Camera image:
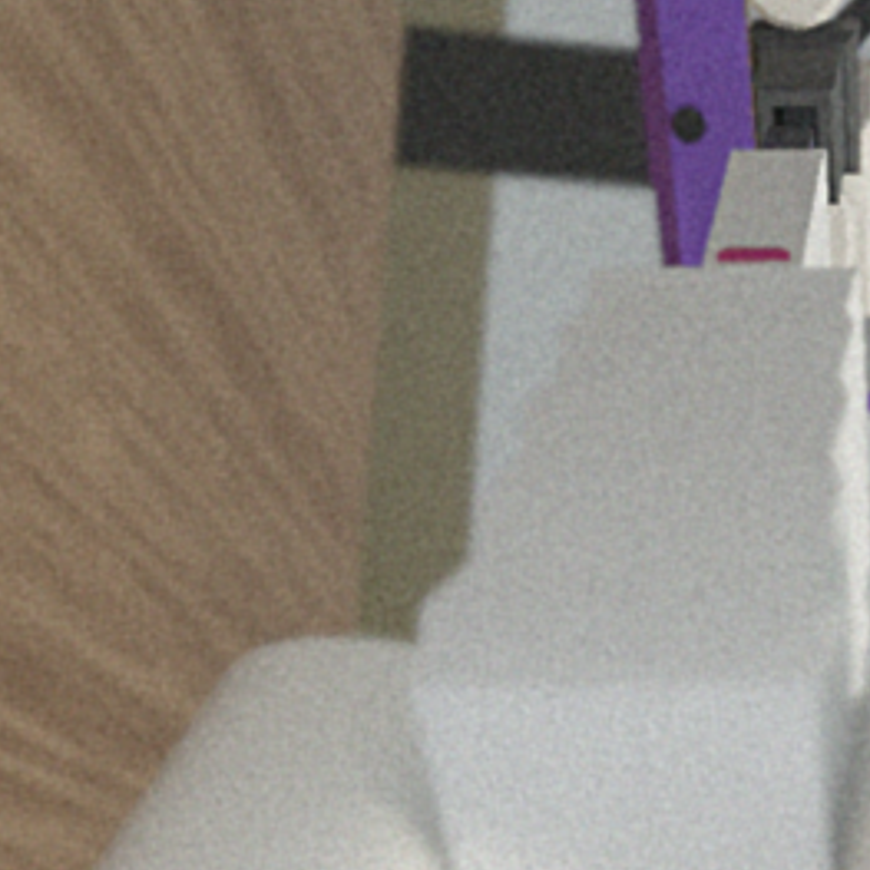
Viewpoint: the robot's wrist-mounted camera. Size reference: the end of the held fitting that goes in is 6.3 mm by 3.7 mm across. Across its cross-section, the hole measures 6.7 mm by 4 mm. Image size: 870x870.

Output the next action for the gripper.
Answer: It's lined up and straight, so slide it straight in.
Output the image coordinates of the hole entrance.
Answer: (796, 147)
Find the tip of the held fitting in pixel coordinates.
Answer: (792, 164)
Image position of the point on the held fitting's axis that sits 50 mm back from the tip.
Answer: (748, 377)
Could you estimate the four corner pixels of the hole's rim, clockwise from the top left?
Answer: (771, 106), (817, 106), (821, 187), (776, 187)
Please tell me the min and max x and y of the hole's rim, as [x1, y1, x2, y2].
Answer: [771, 106, 821, 187]
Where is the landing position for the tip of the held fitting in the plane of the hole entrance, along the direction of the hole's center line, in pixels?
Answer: (796, 146)
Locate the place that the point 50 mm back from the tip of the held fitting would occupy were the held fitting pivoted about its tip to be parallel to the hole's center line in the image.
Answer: (747, 373)
